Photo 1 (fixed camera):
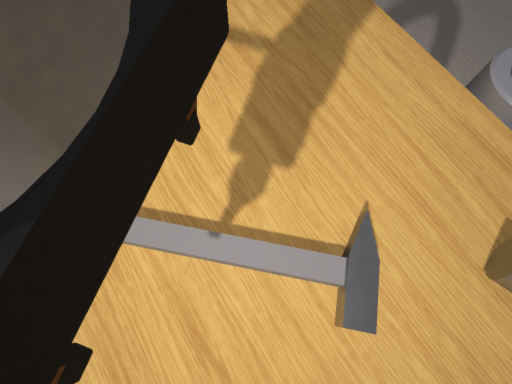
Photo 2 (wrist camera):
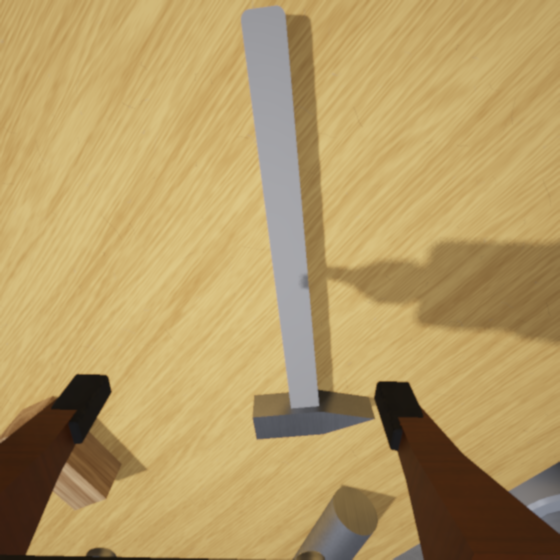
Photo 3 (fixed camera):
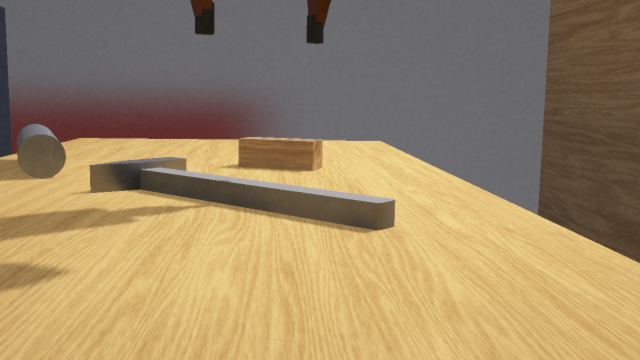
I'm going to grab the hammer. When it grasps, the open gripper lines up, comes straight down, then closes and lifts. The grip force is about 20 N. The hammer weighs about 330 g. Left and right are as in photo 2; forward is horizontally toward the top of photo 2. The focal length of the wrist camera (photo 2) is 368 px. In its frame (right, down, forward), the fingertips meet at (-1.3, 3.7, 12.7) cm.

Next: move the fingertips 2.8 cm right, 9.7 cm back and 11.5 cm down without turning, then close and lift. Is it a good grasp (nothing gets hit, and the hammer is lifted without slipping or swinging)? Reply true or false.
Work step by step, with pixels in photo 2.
Open fingertips: (239, 380) and (361, 383)
Their height above the table: 0.7 cm
Way in: clear.
The fingers overlap it by 1.0 cm from their tips.
Width at the pads: 2.1 cm
Once gripped, the pads press on it about 5° from head-on.
Weight: about 330 g
Center of mass: (300, 392), 0.7 cm horizontally from the middle of where it's gripped
The pads can hold that.
Answer: true
